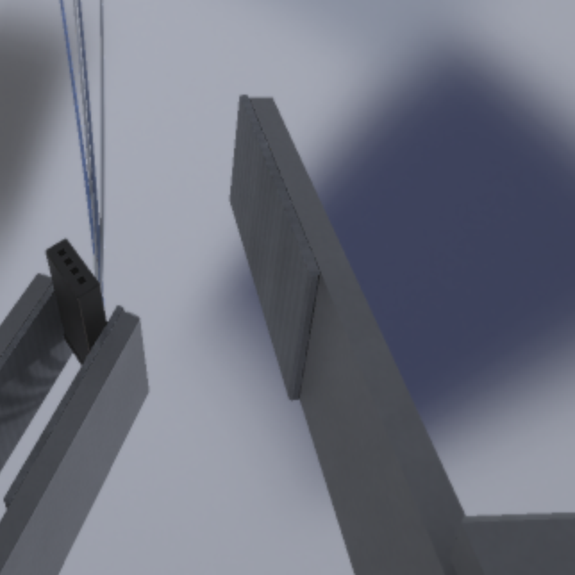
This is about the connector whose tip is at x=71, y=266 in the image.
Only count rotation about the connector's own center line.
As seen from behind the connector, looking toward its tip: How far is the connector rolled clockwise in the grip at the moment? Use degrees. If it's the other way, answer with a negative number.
-28
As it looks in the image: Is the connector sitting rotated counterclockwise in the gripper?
No
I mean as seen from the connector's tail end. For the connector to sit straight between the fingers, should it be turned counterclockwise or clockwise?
Clockwise
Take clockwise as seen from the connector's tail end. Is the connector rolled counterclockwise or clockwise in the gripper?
Counterclockwise
